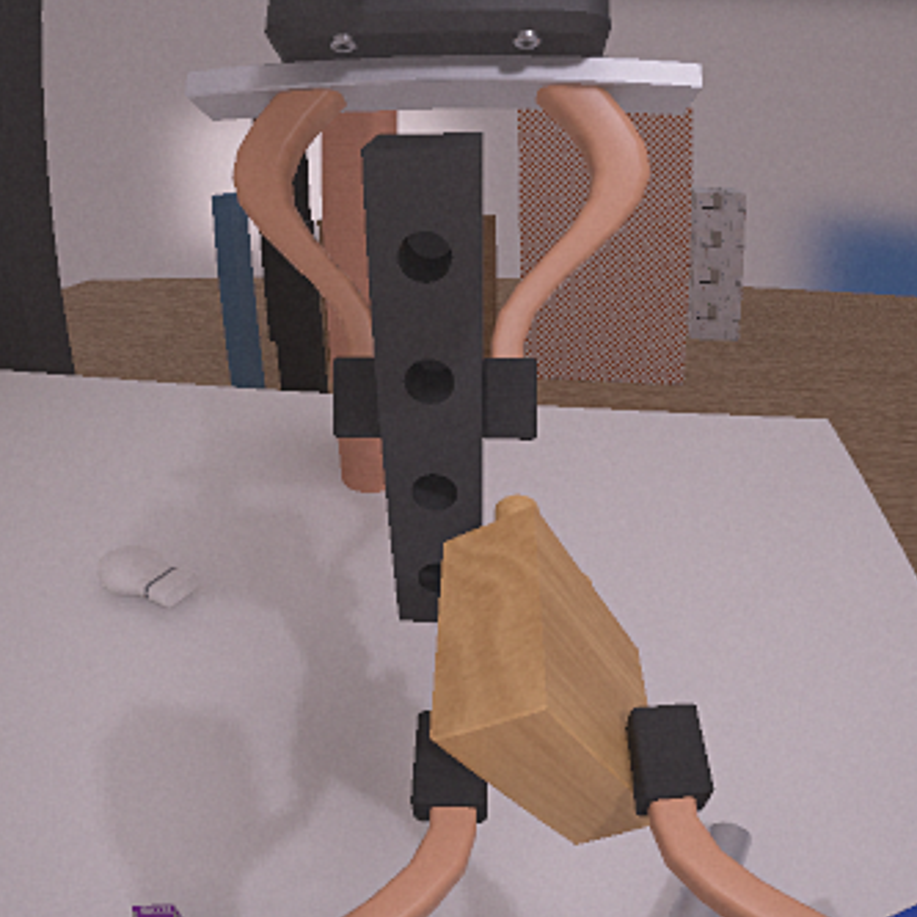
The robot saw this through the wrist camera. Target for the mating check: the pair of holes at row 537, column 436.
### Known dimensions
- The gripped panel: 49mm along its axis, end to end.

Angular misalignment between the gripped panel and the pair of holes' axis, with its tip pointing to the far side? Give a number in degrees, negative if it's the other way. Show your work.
Tip at (545,548)
30 mm back along its center line: (555,681)
If it were straight, that would be at (555,676)
The difference has a component of 6.0 px to the far side
At about 3.96 px/mm, that's 6.0 / 3.96 = 1.5 mm
Its back end leans asin(1.5 / 30) = 3° that way, so its tip points to the near side
=> -3
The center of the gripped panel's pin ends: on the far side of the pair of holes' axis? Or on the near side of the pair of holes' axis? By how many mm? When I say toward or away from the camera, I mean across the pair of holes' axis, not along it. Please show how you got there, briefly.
Tip at (545,548), pair of holes at (436,537)
Gap along the axis ≈ 7.8 mm
Pushed straight in, it lands at (543,521)
Its miss has a component of 17.2 px to the near side
Scale that way ≈ 3.92 px/mm
Offset = 17.2 / 3.92 = 4.4 mm
=> near side, 4.4 mm
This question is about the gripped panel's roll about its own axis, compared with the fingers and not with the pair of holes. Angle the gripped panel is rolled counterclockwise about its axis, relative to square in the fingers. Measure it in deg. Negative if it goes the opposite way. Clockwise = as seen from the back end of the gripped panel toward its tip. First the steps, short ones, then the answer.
Across its tip, its midline runs from (527,556) to (564,540)
Square in the fingers, that would run from (524,548) to (566,548)
So it's rolled about 30° counterclockwise
=> 30
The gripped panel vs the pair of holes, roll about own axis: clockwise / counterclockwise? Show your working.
Across its tip, its midline runs from (527,556) to (564,540)
Matched to the pair of holes, that would run from (524,548) to (566,548)
So it's rolled about 30° counterclockwise
=> counterclockwise
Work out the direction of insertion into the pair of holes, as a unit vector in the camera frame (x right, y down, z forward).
[0.02, -0.45, 0.89]
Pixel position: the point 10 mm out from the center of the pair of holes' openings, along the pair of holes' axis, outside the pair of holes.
(433,572)
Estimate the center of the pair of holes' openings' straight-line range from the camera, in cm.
14.1 cm
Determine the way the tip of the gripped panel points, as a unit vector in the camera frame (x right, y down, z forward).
[0.01, -0.50, 0.87]
